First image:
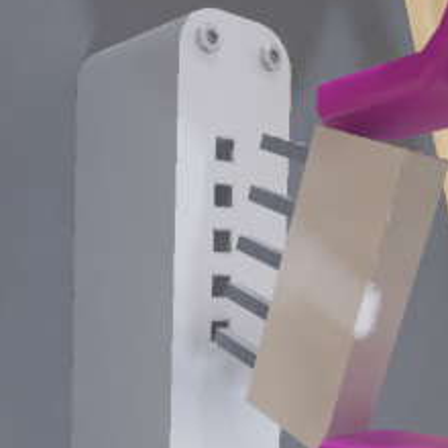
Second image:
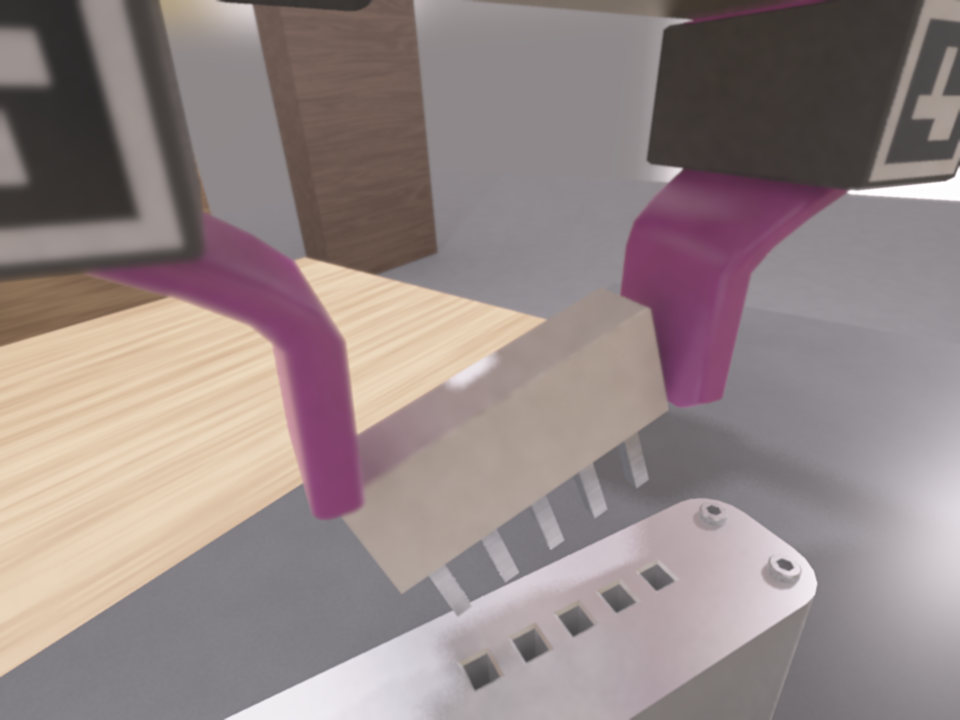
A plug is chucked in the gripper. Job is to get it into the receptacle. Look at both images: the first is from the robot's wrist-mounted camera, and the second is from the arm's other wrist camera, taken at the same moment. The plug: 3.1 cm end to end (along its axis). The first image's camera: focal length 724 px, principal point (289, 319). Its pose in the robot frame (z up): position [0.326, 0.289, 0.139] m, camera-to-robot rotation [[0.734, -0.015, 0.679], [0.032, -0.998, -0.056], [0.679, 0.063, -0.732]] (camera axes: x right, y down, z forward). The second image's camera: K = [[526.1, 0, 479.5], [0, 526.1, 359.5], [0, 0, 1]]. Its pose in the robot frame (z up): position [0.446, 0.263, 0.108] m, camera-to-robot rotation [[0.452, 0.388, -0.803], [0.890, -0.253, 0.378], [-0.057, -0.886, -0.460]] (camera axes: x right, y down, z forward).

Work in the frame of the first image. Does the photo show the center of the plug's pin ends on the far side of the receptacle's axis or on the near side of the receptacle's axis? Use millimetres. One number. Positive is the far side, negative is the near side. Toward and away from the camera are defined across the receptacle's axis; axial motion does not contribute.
-5.3
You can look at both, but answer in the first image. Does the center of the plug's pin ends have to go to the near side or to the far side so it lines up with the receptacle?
Far side
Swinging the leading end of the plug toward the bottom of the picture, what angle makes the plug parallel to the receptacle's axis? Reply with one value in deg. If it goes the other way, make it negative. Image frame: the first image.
+18
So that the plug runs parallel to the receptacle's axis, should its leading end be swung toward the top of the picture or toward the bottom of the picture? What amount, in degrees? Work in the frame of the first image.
Down, 18 degrees
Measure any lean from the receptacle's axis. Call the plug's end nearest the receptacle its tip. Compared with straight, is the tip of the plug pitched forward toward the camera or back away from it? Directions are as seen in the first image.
The tip is pitched back away from the camera.
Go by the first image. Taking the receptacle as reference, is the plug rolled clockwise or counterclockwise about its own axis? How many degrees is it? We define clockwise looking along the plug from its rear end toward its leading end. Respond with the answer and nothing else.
Clockwise, 1 degree
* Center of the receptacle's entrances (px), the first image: (224, 241)
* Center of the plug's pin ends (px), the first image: (243, 242)
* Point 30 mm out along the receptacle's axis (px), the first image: (349, 238)
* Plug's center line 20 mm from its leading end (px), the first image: (326, 283)
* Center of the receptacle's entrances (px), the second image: (575, 618)
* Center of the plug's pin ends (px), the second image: (553, 539)
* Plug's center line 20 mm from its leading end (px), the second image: (513, 447)
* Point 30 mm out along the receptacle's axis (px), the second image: (582, 458)
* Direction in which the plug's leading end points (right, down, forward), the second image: [0.33, 0.77, 0.55]
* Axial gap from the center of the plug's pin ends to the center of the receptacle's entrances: 11.8 mm
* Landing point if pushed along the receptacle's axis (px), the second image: (552, 594)
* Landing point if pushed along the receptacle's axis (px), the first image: (199, 243)
